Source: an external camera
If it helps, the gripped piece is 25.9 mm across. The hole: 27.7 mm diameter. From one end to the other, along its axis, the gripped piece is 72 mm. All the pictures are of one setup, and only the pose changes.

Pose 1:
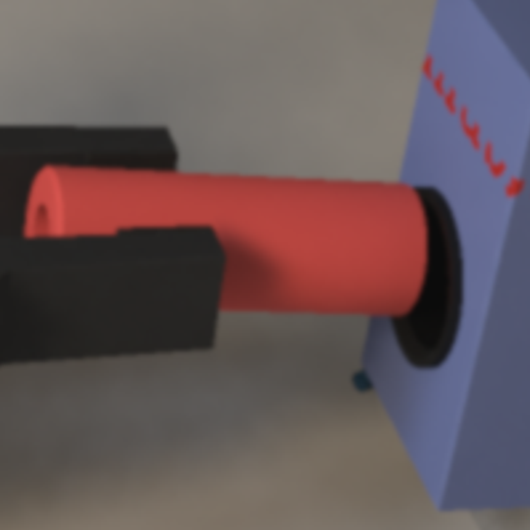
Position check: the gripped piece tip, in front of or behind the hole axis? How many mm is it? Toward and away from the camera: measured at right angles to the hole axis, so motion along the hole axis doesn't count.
behind, 3.6 mm

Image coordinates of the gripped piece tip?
[399, 249]

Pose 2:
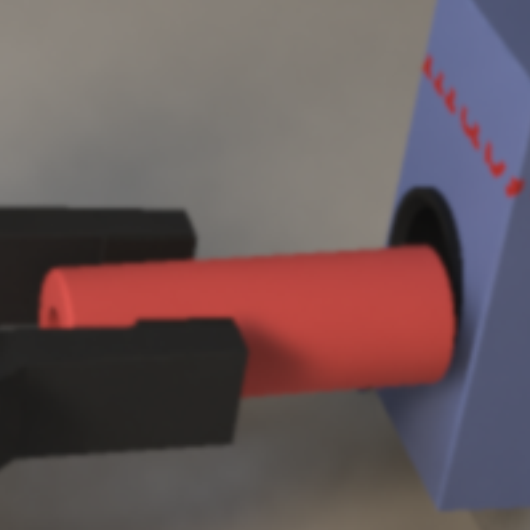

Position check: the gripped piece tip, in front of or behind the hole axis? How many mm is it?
in front, 10.6 mm

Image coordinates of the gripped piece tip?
[427, 314]

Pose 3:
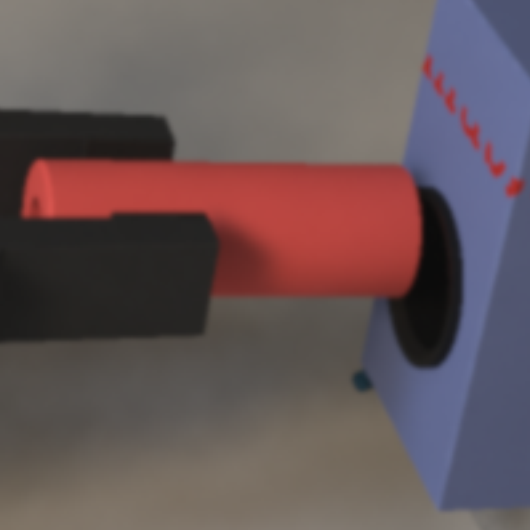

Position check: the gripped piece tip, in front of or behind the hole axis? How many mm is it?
behind, 5.2 mm

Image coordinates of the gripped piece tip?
[396, 230]

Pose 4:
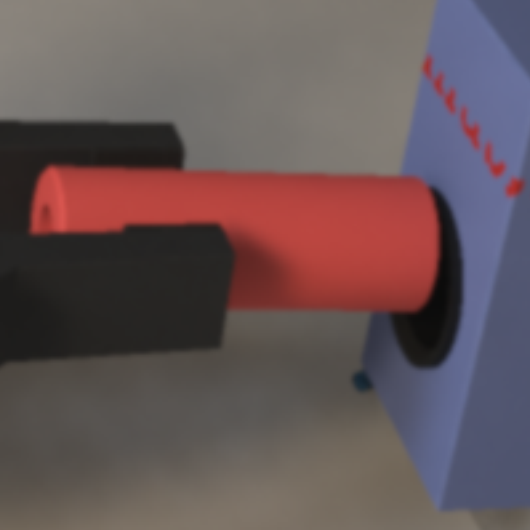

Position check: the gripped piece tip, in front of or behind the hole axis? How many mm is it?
in front, 4.3 mm

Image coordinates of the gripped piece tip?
[412, 243]

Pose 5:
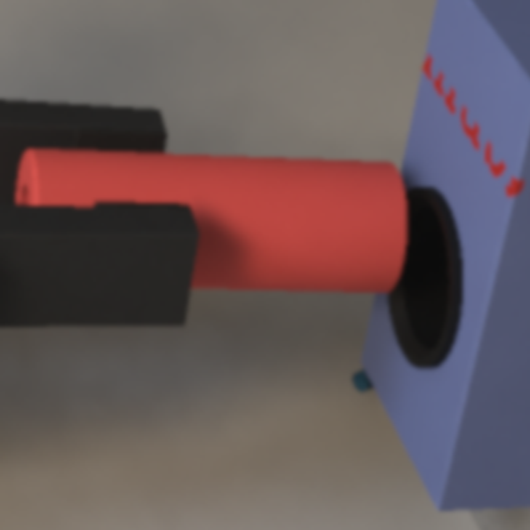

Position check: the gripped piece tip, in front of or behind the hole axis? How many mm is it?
behind, 8.7 mm

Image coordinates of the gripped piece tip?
[386, 227]

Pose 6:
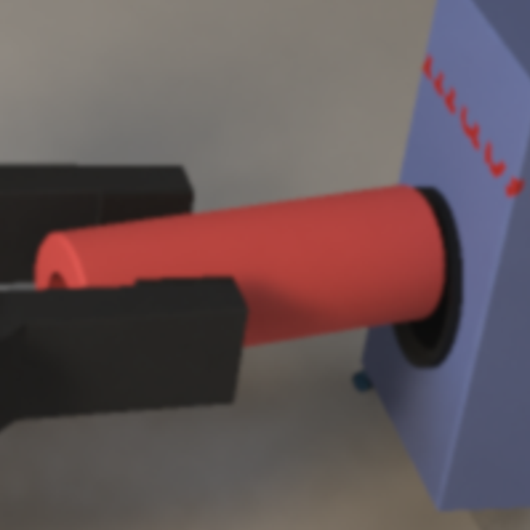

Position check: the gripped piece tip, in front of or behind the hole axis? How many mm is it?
in front, 3.7 mm

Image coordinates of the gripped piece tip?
[409, 251]

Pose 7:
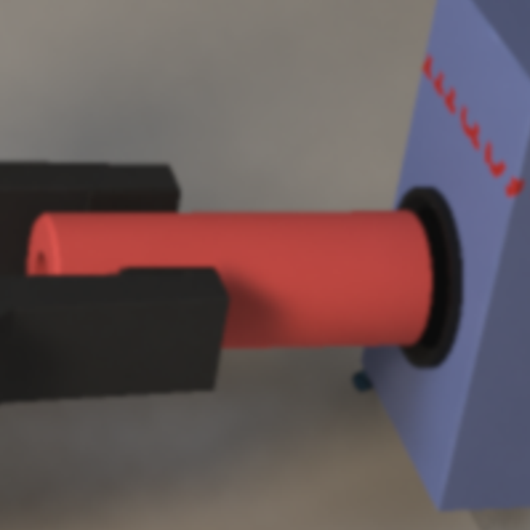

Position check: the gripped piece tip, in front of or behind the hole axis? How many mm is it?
0.0 mm

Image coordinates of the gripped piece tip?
[406, 277]

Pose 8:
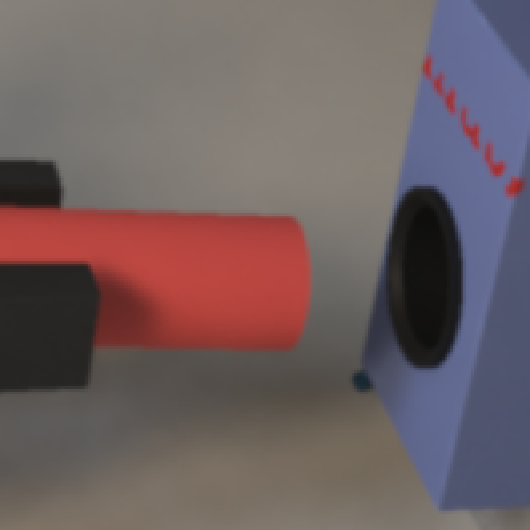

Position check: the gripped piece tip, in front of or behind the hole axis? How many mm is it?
behind, 5.8 mm

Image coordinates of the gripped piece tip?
[287, 283]
